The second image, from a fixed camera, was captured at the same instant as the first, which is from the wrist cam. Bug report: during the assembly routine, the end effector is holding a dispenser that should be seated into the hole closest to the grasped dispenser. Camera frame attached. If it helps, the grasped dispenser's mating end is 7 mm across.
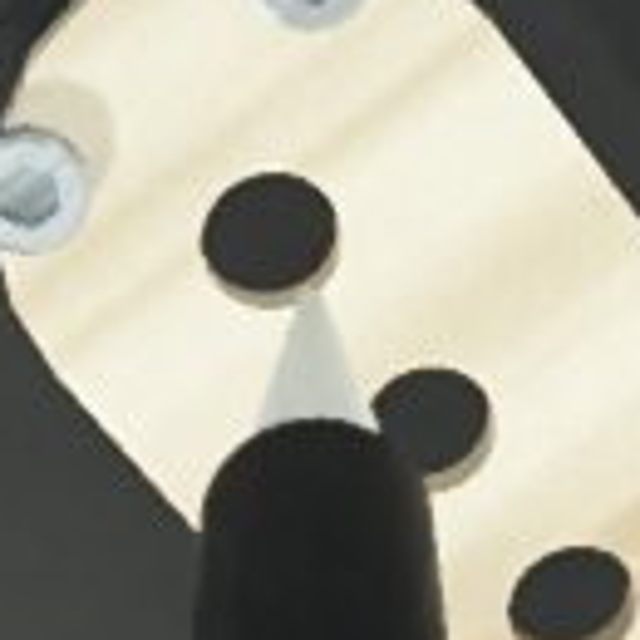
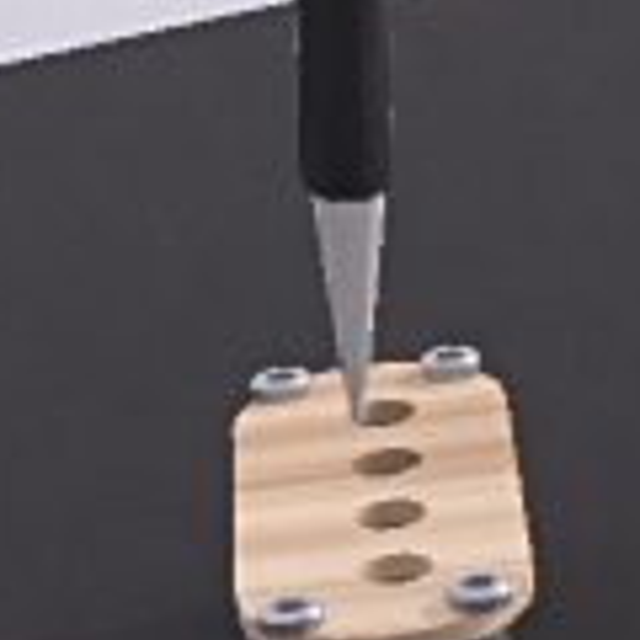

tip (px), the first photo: (311,304)
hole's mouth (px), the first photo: (272,241)
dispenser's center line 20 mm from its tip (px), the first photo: (315,475)
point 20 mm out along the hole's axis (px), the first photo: (315,379)
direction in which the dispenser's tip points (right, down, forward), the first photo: [-0.02, -0.44, 0.90]
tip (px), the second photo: (356,417)
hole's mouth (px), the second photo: (395,568)
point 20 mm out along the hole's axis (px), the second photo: (370,381)
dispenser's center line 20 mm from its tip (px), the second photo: (349,226)
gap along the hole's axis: 17 mm
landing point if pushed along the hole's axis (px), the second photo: (378,579)
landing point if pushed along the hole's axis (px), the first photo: (274,191)
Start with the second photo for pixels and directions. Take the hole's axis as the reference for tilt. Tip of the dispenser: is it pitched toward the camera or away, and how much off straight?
Away, 4°
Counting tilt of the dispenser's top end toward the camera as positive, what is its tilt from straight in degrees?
4°
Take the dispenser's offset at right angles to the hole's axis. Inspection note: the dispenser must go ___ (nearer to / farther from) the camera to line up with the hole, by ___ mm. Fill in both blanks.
Farther from, 2 mm
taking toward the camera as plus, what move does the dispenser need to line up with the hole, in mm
-2 mm
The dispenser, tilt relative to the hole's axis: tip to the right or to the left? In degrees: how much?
5° left
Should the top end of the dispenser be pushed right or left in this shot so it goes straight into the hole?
Left.
